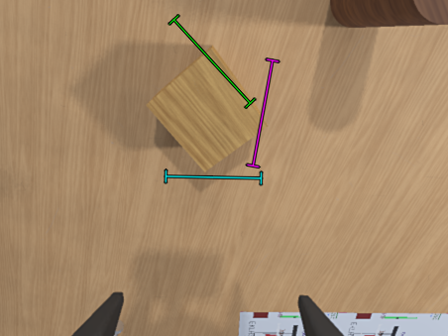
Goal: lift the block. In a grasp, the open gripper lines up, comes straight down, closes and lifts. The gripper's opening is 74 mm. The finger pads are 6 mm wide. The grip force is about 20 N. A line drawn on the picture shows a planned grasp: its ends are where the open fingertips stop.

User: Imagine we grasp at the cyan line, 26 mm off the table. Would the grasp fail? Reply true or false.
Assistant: true
